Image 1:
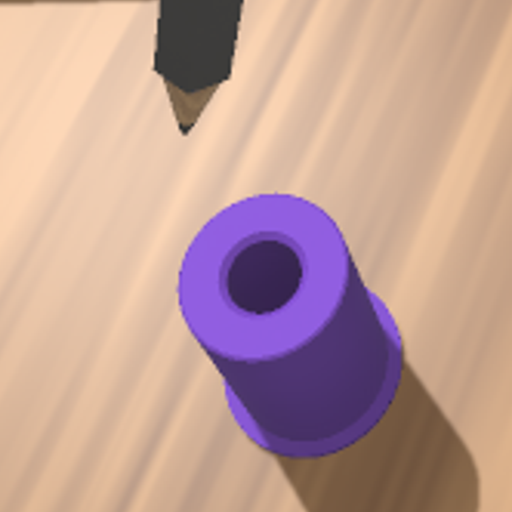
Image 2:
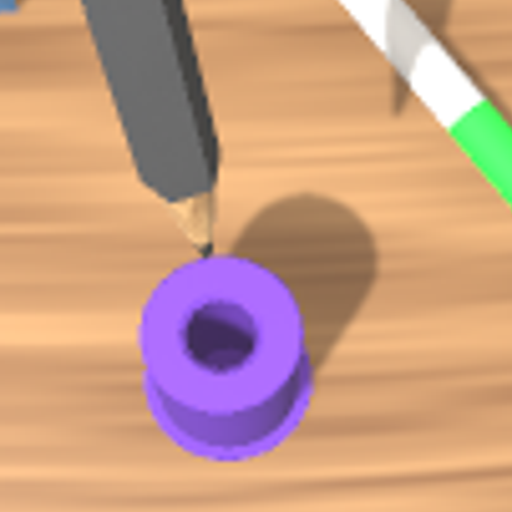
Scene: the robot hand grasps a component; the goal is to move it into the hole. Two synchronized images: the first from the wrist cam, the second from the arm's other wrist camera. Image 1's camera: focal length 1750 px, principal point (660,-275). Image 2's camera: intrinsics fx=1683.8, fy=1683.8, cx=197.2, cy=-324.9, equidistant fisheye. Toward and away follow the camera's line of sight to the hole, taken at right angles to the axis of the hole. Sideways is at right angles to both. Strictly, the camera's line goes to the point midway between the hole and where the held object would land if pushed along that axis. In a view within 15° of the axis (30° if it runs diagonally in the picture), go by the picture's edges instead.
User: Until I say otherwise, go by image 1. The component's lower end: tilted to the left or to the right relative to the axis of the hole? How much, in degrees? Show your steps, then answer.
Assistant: Lower end at (184,131)
20 mm back along its center line: (195,51)
If it were straight, that would be at (139,50)
The difference has a component of 48.6 px to the right
At about 10.51 px/mm, that's 48.6 / 10.51 = 4.6 mm
Its rear end leans asin(4.6 / 20) = 13° that way, so its lower end points to the left
Answer: 13° left
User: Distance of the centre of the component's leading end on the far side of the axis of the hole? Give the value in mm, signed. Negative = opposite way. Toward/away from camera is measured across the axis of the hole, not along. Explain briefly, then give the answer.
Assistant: Lower end at (184,131), hole at (263,274)
Gap along the axis ≈ 45.0 mm
Pushed straight in, it lands at (263,272)
Its miss has a component of 1.2 px further from the camera
Scale that way ≈ 7.17 px/mm
Offset = 1.2 / 7.17 = 0.2 mm
Answer: 0.2
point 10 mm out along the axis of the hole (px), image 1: (247,247)
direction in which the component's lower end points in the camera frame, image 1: [-0.26, 0.58, 0.77]
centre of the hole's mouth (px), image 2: (221,333)
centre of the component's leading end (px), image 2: (207,256)
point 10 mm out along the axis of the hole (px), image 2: (219,318)
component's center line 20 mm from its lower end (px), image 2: (179,163)
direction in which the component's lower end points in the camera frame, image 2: [0.14, 0.74, 0.66]
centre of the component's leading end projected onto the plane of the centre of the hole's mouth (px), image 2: (219,333)
